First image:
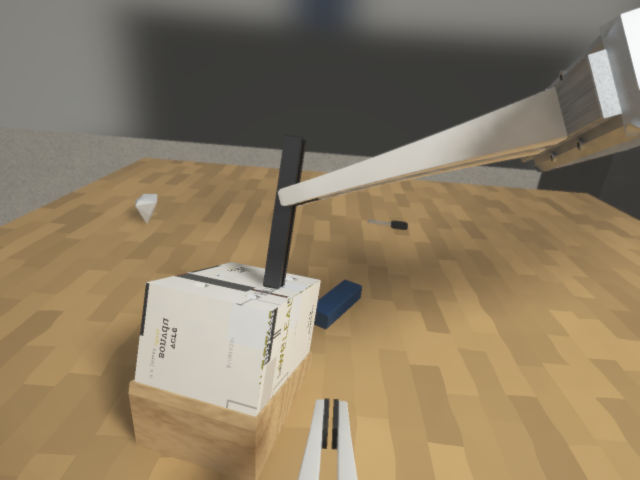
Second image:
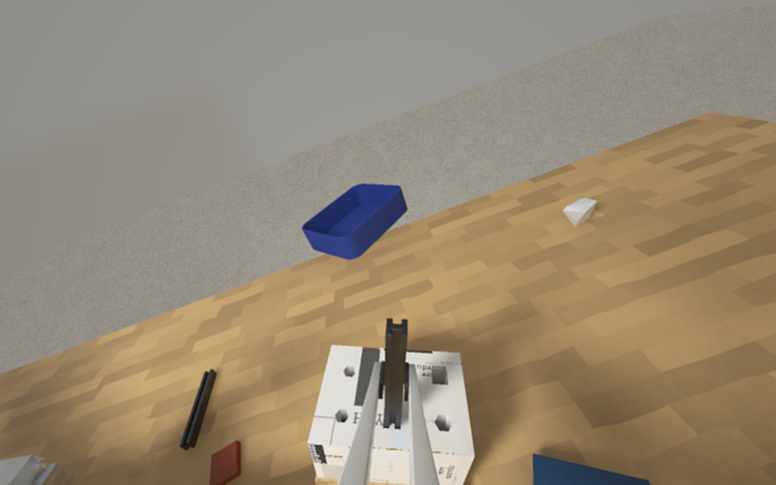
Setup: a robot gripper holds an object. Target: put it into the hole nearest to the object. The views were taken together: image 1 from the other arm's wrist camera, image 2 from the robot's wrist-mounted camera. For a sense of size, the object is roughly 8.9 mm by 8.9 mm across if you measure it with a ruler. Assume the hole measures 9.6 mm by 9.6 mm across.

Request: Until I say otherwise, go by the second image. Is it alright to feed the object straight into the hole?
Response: Yes. It's lined up and straight, so slide it straight in.

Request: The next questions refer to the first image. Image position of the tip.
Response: (273, 286)

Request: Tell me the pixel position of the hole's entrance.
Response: (274, 286)

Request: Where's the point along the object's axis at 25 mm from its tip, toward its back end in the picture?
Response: (280, 239)

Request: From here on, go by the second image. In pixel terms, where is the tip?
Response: (392, 418)

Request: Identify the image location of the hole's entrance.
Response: (392, 419)

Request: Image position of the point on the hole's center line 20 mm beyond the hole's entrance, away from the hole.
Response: (393, 400)

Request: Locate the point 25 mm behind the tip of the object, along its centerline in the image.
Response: (393, 394)

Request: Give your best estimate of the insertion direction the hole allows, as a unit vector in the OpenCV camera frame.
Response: [-0.01, 0.81, 0.58]

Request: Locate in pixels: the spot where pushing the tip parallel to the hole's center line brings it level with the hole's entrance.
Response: (392, 418)

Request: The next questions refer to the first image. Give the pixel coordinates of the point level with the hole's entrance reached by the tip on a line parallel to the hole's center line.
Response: (273, 286)

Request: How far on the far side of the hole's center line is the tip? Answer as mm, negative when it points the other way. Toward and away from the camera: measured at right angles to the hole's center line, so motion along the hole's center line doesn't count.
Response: +0.1
